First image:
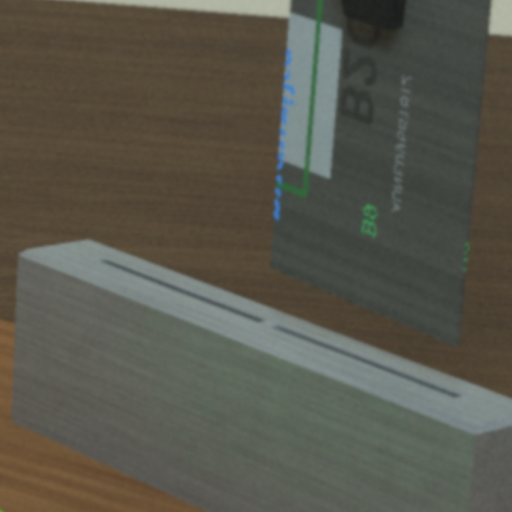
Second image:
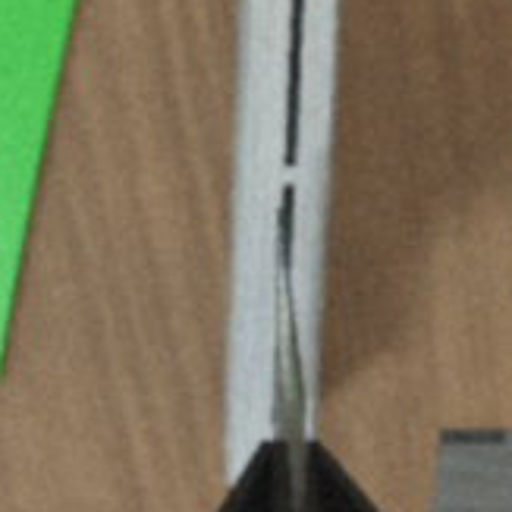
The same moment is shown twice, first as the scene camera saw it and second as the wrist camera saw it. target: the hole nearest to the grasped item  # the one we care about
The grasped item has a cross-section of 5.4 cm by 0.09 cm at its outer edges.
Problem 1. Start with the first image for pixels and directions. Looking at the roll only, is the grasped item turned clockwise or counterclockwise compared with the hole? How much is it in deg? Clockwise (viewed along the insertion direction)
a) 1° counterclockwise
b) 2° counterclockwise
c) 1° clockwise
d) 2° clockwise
b

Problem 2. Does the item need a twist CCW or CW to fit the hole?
It needs a 2° twist CW.

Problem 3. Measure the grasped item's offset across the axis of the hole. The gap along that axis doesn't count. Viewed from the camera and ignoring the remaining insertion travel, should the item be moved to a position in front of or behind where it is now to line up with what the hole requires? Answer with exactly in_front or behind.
behind

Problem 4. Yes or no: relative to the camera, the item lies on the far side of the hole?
No

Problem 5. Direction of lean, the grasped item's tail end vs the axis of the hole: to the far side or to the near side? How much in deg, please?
3° to the near side

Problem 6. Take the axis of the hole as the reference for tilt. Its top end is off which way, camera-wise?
Toward the camera.

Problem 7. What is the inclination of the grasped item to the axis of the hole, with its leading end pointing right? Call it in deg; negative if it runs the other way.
-1

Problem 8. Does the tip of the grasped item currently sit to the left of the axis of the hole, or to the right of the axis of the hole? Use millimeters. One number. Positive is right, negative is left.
-1

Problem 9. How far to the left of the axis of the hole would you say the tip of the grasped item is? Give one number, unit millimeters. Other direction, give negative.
1
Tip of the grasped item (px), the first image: (361, 306)
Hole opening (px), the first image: (364, 359)
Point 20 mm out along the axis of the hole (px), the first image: (370, 263)
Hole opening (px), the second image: (283, 310)
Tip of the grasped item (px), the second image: (276, 331)
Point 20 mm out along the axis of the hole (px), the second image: (290, 343)
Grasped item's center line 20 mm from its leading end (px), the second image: (280, 373)
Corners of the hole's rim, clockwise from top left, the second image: (283, 184), (295, 184), (282, 426), (271, 426)
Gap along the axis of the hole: 12 mm
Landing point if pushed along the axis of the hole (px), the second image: (273, 312)
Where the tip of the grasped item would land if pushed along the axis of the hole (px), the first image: (358, 362)
